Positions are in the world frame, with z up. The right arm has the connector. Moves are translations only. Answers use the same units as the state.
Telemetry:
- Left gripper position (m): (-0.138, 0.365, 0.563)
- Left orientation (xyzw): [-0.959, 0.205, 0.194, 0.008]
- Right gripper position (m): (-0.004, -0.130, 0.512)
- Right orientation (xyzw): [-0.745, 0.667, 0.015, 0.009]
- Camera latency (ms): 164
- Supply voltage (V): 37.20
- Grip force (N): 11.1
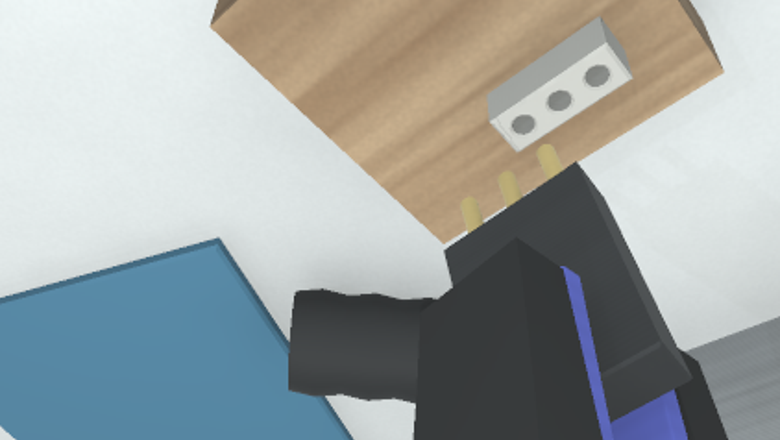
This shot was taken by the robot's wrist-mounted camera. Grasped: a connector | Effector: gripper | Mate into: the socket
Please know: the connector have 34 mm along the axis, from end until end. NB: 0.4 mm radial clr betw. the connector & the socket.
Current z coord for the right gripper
0.512 m

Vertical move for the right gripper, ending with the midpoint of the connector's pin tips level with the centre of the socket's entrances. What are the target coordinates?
(-0.004, -0.130, 0.500)

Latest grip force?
11.1 N
